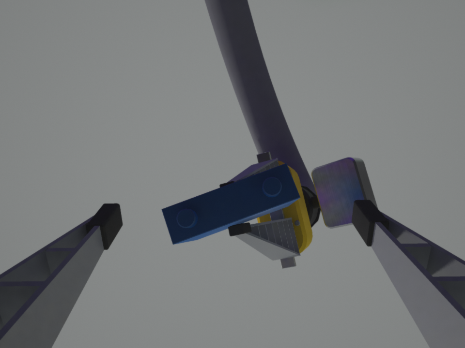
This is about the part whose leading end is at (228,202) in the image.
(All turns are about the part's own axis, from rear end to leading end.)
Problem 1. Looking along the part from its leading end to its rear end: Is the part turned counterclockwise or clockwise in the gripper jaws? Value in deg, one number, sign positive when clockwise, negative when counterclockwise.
-8.2
